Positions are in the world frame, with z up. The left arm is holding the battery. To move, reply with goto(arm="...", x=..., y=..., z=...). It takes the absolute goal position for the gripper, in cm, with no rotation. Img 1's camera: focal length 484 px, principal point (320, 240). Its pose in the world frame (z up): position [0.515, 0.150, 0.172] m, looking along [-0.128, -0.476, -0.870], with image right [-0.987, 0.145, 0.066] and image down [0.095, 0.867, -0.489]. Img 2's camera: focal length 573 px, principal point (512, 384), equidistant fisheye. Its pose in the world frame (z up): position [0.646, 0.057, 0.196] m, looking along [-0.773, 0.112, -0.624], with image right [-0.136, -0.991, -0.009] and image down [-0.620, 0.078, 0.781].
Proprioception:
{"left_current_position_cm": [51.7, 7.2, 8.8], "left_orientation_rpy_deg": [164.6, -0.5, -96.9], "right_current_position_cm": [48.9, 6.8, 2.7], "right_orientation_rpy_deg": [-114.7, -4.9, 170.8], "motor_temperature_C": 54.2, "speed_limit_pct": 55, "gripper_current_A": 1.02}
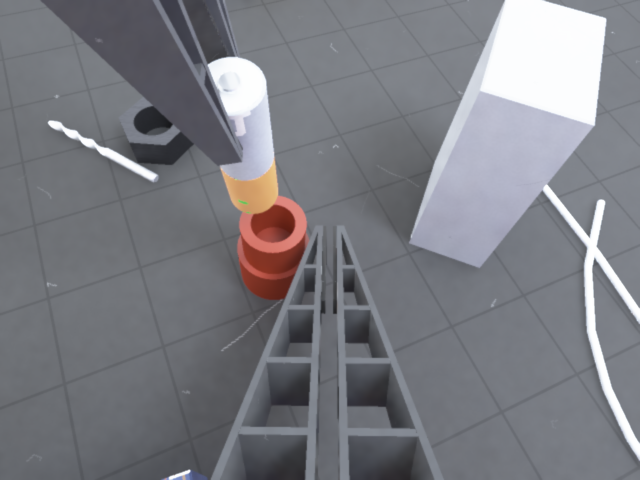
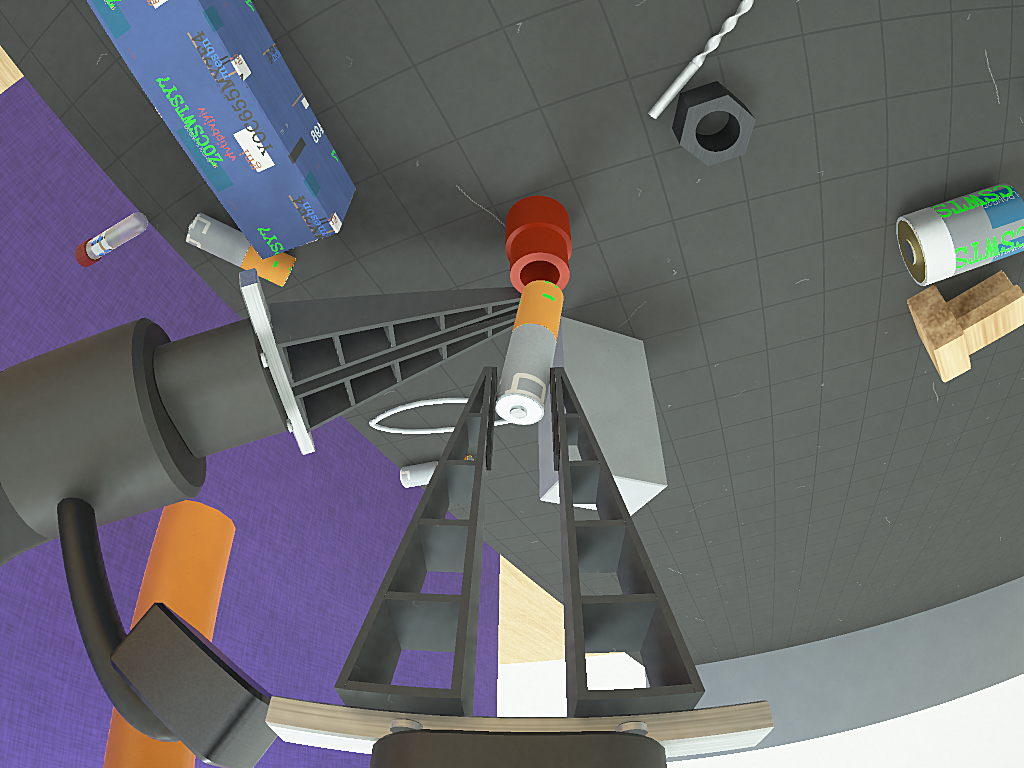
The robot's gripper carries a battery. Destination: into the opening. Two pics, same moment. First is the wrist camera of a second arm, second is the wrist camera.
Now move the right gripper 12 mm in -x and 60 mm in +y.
goto(arm="right", x=47.7, y=12.8, z=2.7)
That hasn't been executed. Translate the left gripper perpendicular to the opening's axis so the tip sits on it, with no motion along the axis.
goto(arm="left", x=51.2, y=7.3, z=8.8)
